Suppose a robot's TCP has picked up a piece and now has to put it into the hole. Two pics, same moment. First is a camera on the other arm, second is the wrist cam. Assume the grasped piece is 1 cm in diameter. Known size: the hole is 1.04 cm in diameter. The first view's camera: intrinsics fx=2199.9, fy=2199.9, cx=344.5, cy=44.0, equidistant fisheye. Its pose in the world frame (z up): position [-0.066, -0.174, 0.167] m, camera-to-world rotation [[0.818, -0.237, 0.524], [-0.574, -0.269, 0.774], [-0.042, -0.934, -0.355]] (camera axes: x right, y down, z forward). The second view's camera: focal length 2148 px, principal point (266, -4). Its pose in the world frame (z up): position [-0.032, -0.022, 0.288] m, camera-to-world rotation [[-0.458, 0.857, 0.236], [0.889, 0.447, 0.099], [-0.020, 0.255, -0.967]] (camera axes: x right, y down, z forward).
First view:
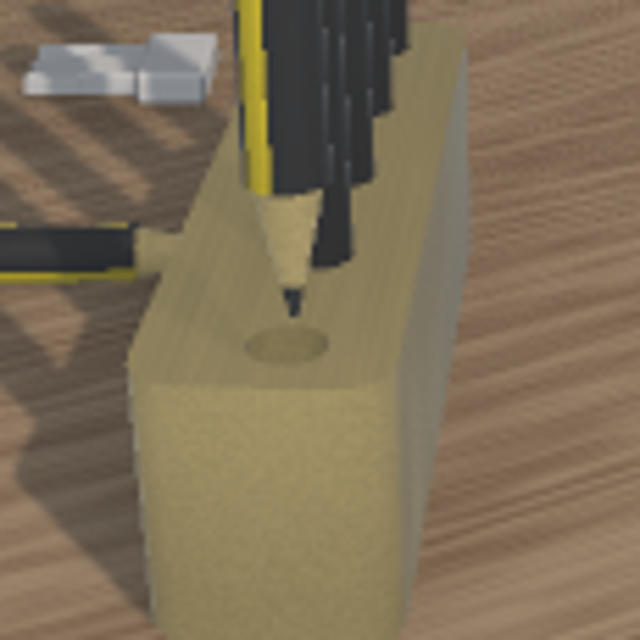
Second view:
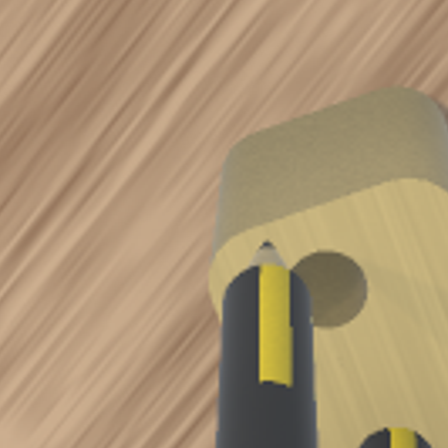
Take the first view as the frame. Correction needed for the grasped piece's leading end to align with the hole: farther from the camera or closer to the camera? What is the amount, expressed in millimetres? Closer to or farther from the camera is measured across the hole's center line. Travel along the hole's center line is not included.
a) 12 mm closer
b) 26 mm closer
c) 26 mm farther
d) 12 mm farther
d
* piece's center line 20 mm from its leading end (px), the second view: (267, 318)
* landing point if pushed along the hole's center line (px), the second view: (269, 213)
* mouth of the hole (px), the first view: (287, 345)
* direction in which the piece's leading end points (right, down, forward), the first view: [0.04, 0.95, 0.32]
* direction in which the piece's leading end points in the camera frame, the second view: [0.00, -0.29, 0.96]
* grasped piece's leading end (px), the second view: (267, 244)
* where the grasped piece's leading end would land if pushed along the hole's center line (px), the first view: (299, 394)
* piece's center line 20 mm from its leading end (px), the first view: (285, 153)
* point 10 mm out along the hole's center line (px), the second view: (326, 321)
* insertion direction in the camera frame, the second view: [0.02, -0.26, 0.97]
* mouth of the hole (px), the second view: (326, 289)
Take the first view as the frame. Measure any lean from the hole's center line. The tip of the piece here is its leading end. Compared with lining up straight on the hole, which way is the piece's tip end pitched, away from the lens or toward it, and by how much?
Toward the lens, 2.4°
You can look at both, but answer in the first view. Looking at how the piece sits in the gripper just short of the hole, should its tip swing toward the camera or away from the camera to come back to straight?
Its tip should swing 2.4° away from the camera.
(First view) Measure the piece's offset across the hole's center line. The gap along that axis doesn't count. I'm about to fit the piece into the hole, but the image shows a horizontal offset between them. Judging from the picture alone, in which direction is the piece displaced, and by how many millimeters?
Right, 1 mm.
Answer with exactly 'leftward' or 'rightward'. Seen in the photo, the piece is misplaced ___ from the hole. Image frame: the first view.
rightward
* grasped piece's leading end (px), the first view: (294, 315)
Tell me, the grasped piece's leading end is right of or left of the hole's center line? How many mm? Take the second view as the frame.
7 mm left
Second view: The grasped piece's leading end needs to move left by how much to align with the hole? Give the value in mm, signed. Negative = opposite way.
-7
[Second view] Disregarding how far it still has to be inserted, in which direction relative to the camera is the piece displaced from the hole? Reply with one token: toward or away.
toward
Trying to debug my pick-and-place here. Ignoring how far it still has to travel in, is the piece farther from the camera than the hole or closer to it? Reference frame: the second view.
Closer
